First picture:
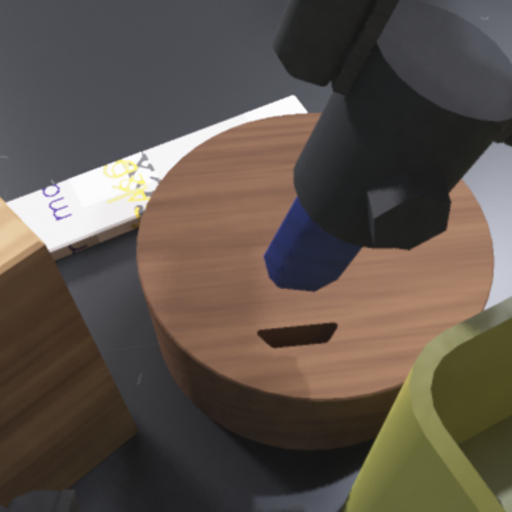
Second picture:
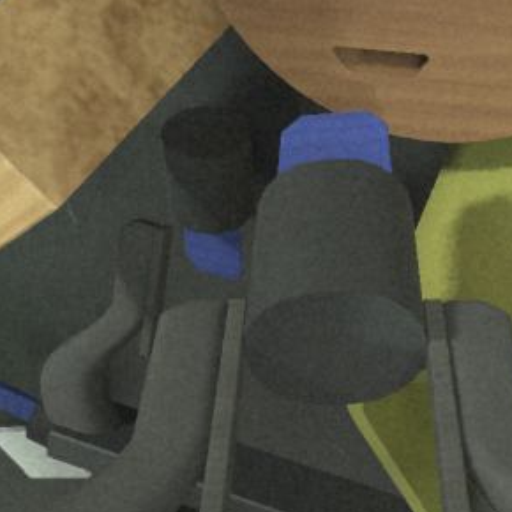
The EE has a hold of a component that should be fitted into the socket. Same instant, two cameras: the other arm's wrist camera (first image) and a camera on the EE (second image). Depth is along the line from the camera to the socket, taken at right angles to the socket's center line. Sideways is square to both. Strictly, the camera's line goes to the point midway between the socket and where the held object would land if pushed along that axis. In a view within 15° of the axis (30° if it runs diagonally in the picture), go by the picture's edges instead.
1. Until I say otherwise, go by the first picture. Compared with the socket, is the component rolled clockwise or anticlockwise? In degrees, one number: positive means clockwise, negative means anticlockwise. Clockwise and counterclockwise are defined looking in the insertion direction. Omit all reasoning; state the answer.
-0.4
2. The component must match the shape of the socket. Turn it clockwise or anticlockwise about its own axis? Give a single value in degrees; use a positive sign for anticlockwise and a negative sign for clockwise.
-0.4
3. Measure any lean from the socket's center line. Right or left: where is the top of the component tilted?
right
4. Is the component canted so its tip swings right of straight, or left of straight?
Left
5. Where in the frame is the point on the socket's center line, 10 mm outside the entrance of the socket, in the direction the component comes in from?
(301, 308)
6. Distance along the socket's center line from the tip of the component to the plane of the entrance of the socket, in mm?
17.9 mm
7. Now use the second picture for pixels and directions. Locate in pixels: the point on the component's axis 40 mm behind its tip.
(335, 317)
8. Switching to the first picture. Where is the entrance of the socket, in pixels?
(298, 335)
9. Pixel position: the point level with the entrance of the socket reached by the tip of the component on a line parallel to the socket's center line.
(291, 336)
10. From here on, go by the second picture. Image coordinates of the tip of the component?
(335, 119)
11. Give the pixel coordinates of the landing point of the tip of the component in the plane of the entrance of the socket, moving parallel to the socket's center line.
(371, 61)
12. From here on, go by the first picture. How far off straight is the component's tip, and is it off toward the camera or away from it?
4.0°, toward the camera
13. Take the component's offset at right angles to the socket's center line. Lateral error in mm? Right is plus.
-1.5 mm
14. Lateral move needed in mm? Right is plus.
1.5 mm
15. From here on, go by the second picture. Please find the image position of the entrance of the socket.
(380, 62)
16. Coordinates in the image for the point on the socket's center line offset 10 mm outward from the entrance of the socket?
(361, 93)
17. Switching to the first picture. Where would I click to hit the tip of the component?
(296, 284)
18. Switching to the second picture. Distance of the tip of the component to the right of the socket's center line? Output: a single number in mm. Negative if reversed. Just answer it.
-1.3
